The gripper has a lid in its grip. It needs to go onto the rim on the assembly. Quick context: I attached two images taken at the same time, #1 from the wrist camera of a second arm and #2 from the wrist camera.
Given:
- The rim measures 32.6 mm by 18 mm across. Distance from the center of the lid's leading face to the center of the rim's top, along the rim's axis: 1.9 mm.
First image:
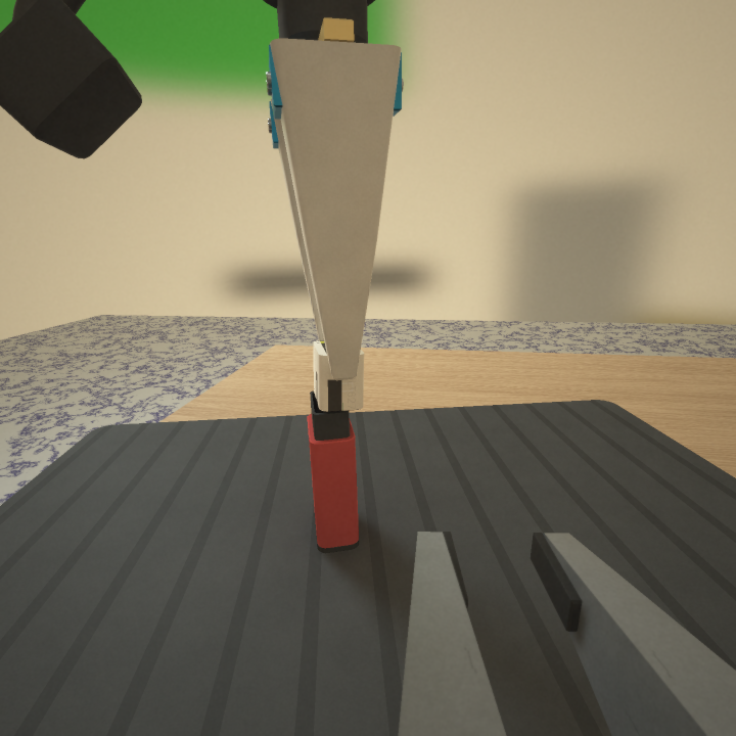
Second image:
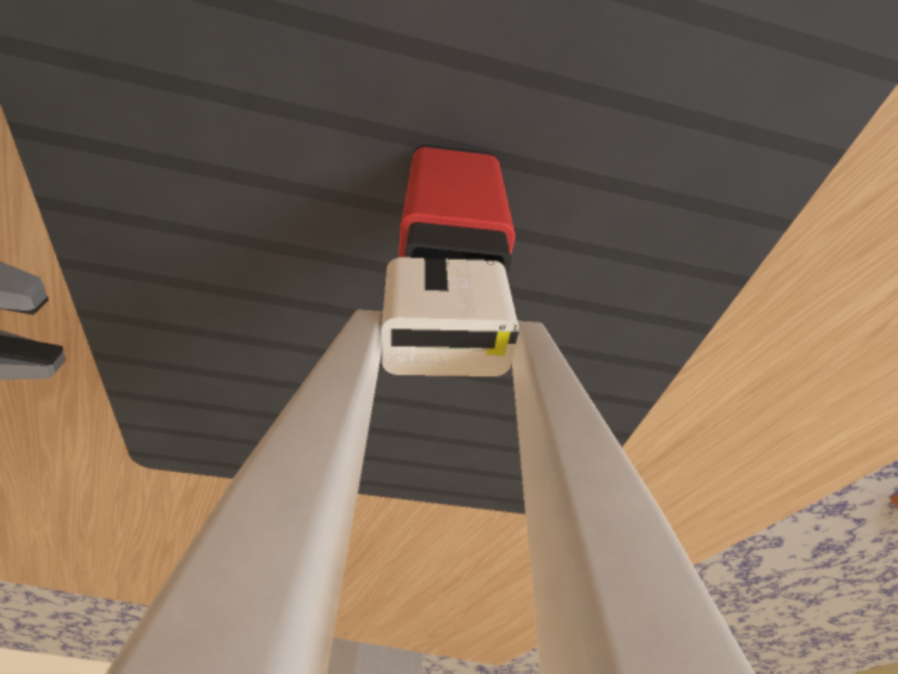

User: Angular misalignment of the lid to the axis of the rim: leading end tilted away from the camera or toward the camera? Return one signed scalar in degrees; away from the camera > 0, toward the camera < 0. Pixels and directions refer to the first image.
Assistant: -3
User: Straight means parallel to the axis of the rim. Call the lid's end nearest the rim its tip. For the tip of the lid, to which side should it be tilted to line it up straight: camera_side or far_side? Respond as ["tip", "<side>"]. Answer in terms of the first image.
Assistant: ["tip", "far_side"]
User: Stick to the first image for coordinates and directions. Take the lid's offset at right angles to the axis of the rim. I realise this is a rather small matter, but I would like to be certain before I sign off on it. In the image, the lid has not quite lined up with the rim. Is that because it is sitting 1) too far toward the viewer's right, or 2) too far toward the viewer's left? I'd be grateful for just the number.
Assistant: 1
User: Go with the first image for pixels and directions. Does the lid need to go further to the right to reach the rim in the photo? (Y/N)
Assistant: N
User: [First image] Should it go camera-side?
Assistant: No.
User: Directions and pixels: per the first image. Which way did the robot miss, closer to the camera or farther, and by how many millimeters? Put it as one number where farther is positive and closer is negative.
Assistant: -3 mm
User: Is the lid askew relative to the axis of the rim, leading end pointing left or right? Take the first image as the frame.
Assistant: left
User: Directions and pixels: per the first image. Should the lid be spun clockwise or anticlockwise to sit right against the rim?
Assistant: clockwise
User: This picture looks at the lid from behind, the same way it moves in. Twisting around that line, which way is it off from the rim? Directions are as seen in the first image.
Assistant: Counterclockwise.
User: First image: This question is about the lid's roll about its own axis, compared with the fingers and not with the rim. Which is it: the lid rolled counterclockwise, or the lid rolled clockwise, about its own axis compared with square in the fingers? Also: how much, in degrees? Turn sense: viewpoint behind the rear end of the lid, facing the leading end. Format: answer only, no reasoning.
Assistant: 0°
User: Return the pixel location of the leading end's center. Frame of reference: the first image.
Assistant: (337, 398)
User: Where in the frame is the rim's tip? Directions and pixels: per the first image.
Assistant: (328, 400)
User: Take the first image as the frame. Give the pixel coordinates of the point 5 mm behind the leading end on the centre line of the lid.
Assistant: (337, 389)
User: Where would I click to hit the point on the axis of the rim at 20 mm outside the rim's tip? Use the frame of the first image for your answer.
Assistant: (326, 364)
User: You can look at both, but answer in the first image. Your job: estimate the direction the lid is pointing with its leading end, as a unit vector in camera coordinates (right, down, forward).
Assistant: [-0.02, 0.97, 0.26]
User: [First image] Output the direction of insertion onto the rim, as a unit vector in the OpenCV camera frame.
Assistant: [0.03, 0.95, 0.32]
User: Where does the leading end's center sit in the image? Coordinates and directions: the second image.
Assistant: (445, 287)
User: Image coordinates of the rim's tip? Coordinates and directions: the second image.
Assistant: (456, 273)
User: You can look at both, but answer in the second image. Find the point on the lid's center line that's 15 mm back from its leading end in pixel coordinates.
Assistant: (447, 319)
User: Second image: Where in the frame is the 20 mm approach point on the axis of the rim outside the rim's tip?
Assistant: (456, 312)
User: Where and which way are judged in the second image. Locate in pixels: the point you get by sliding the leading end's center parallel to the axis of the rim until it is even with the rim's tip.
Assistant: (445, 284)
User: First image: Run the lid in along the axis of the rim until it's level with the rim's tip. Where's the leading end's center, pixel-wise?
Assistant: (337, 402)
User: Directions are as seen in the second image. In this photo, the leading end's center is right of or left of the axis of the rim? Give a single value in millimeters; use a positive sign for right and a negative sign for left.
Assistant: -3
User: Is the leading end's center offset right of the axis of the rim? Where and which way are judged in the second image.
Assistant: no
